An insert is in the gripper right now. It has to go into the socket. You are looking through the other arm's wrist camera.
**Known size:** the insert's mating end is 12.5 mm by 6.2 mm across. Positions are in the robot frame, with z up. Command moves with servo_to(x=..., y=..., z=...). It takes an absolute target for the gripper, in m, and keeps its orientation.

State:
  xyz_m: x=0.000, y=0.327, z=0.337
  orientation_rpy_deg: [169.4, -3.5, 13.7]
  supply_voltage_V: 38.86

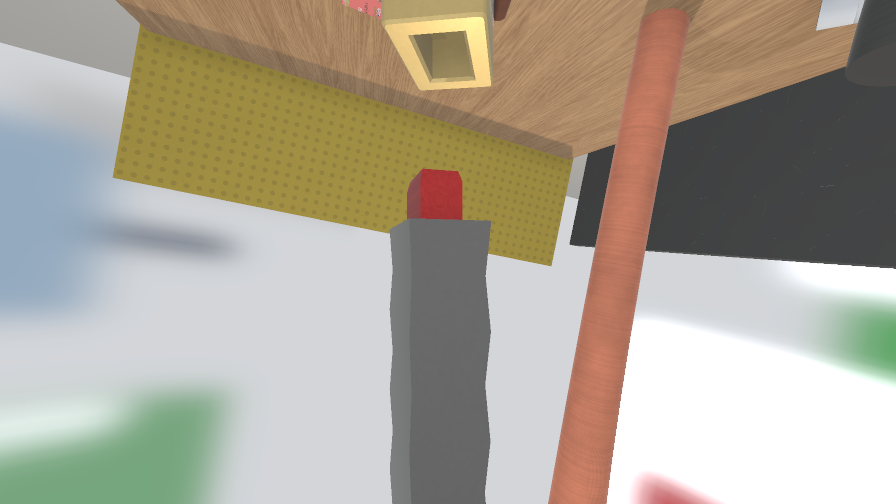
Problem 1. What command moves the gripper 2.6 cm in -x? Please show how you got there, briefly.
Now at x=0.000, y=0.327, z=0.337
Move by x=-0.026, y=0.000, z=0.000
x: 0.000 - 0.026 = -0.026
y: 0.327 + 0.000 = 0.327
z: 0.337 + 0.000 = 0.337
Final answer: servo_to(x=-0.026, y=0.327, z=0.337)
